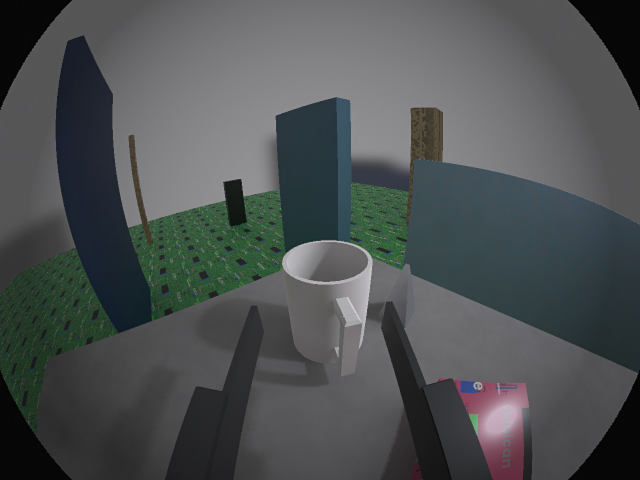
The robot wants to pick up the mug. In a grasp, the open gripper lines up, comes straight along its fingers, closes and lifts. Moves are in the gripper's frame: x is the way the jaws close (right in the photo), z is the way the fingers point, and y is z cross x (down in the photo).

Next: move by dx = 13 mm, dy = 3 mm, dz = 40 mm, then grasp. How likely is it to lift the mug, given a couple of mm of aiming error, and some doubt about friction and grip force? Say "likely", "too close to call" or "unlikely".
too close to call

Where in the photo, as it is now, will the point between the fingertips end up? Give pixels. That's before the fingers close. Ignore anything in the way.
[338, 281]

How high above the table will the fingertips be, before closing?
93 mm

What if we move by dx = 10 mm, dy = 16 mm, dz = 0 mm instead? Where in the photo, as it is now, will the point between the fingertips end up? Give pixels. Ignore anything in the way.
[339, 335]

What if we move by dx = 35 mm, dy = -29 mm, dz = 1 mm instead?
[389, 271]

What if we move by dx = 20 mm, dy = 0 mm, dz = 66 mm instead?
[344, 260]

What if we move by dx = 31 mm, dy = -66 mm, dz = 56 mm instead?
[363, 181]

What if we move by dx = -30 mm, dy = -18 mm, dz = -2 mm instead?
[263, 295]

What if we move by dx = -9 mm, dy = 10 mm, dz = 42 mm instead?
[309, 289]

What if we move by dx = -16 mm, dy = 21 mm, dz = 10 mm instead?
[298, 330]
